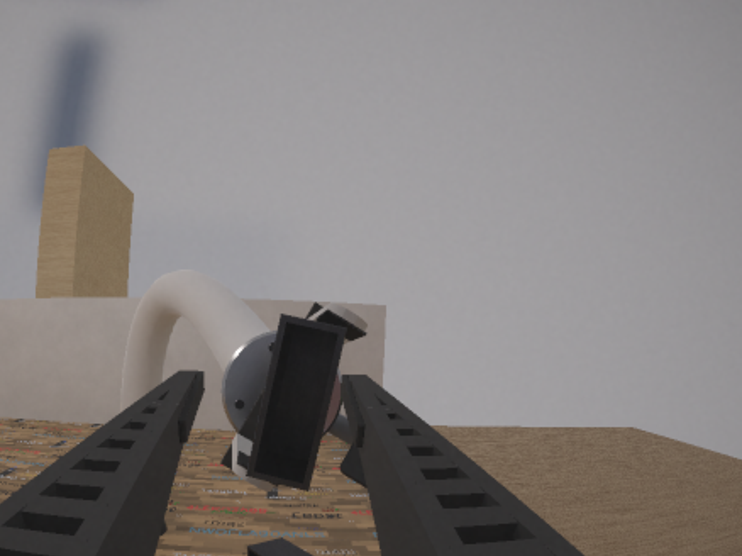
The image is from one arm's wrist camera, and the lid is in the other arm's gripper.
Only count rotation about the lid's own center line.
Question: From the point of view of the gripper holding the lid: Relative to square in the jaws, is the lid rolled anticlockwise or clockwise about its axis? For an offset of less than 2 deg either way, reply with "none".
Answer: Clockwise

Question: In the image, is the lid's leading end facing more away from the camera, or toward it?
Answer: Toward

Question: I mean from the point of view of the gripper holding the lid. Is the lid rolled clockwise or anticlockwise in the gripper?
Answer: Clockwise

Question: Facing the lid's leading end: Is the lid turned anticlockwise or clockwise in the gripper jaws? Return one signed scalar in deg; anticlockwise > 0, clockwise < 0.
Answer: 17
